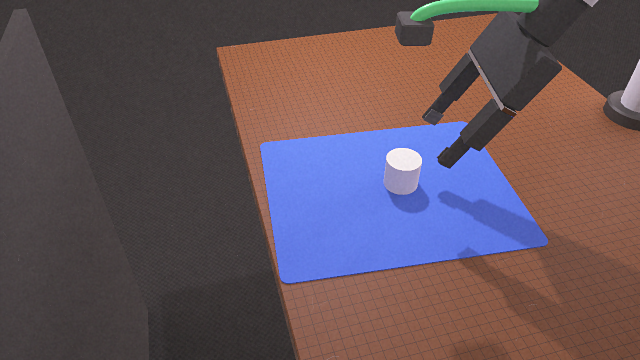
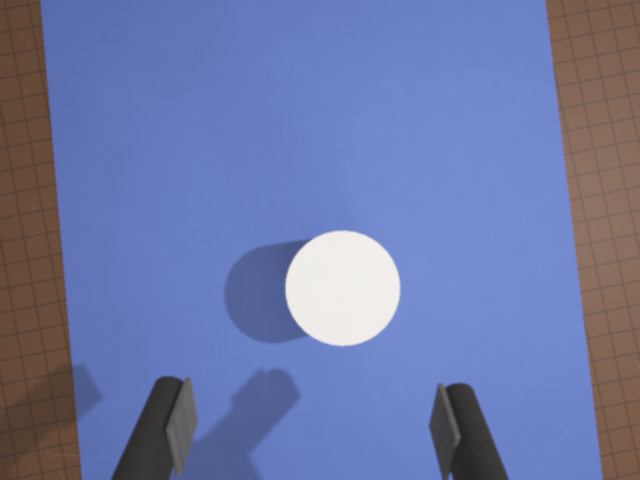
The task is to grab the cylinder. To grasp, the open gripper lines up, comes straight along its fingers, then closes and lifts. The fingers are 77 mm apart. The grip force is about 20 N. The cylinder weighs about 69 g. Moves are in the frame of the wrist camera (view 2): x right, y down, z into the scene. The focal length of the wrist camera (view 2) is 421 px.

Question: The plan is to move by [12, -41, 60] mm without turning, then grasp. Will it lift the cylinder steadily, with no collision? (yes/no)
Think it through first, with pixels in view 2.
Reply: Open fingertips: [259, 262] and [424, 267]
Their height above the table: 22 mm
Way in: clear.
The fingers overlap it by 30 mm from their tips.
Width at the pads: 46 mm
Once gripped, the pads press on it head-on.
Weight: about 69 g
Center of mass: [340, 284]
The pads can hold that.
Answer: yes

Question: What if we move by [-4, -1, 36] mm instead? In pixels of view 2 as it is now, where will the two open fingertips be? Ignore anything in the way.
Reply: [211, 362] and [398, 366]

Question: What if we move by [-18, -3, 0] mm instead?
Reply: [138, 389] and [376, 394]
